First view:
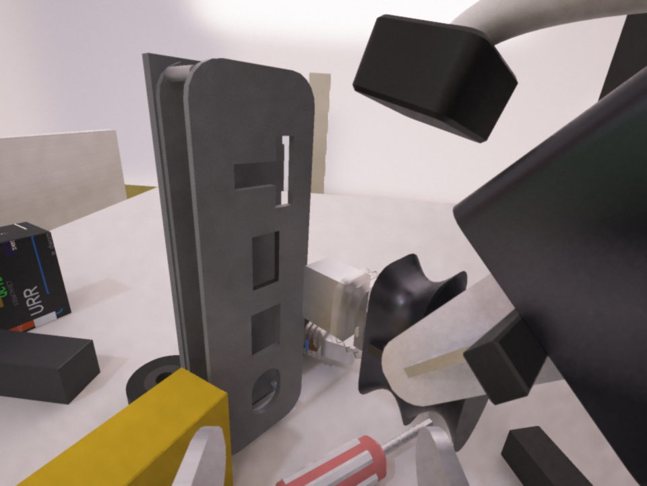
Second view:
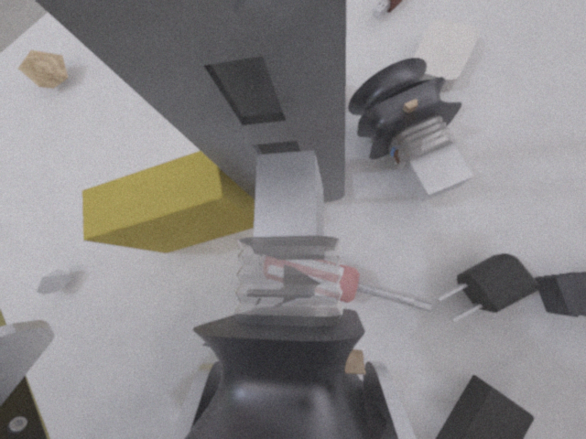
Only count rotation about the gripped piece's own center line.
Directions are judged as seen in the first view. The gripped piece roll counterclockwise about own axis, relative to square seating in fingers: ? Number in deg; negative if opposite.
11
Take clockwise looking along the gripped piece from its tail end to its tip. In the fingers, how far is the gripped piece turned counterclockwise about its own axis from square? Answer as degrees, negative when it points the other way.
11
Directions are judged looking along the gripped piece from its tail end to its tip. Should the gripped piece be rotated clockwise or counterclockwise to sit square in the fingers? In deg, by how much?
clockwise, 11 degrees
